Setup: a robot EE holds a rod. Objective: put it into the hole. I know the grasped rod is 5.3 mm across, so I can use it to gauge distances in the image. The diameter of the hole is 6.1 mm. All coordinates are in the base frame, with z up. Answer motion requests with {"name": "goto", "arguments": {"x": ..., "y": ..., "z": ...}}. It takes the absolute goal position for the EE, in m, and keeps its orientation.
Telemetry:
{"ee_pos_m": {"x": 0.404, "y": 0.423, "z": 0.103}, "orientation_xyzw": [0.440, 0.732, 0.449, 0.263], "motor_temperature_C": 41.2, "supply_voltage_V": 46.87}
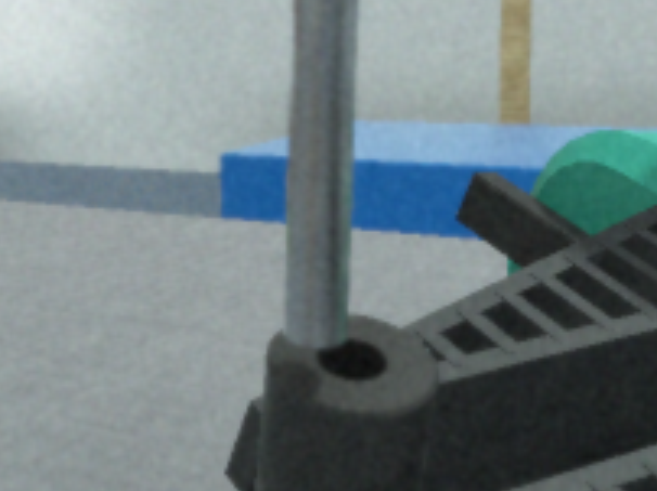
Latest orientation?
[0.440, 0.732, 0.449, 0.263]
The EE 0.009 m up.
{"name": "goto", "arguments": {"x": 0.404, "y": 0.423, "z": 0.112}}
